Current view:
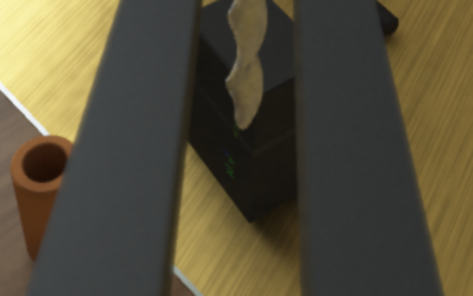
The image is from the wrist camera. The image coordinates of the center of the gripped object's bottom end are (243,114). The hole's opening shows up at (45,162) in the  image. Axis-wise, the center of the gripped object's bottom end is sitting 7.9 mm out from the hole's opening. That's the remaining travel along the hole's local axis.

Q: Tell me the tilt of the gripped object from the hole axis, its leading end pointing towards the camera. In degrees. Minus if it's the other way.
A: 0

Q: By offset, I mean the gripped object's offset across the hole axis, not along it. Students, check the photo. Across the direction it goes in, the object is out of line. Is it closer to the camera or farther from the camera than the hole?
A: Farther

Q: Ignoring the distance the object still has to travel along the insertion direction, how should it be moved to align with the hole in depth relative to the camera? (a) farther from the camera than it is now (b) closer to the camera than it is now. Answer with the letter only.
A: b
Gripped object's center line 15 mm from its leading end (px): (245,63)
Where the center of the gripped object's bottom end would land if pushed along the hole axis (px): (242,139)
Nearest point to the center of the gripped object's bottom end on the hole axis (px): (40,137)
